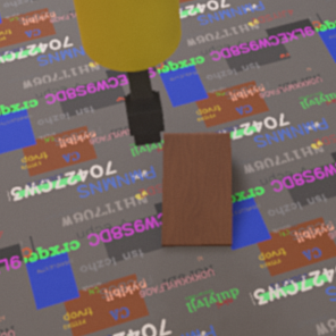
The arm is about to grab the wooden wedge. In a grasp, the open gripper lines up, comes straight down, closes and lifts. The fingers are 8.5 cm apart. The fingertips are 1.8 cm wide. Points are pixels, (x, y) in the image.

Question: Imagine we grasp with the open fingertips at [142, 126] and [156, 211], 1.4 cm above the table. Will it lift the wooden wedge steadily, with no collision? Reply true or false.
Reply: false
